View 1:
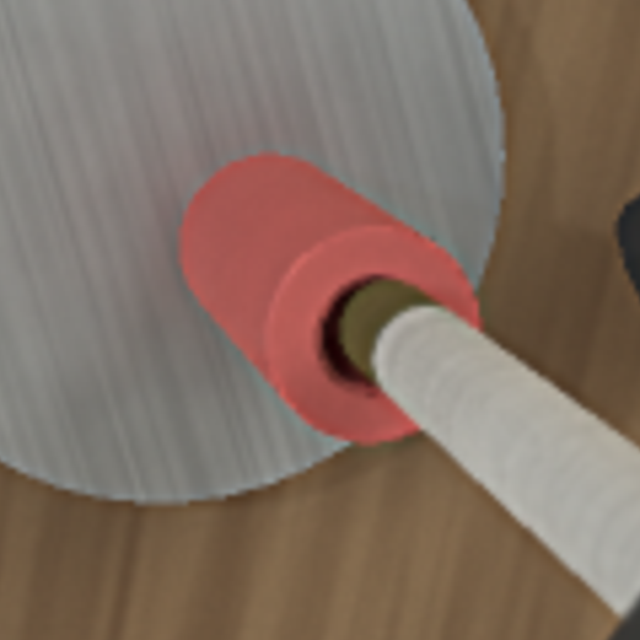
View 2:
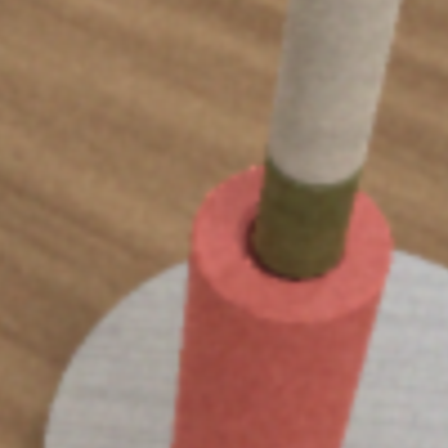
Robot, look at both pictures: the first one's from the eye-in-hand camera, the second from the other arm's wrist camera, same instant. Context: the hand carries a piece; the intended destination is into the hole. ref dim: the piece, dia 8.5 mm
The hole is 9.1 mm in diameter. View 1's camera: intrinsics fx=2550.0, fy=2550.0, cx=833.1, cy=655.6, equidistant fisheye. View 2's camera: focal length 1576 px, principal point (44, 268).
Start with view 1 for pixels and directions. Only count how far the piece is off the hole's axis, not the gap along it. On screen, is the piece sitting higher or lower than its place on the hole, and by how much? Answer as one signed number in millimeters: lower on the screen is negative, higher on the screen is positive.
+1 mm
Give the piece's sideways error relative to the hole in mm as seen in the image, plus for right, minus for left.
+1 mm
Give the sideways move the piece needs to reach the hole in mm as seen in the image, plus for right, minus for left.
-1 mm
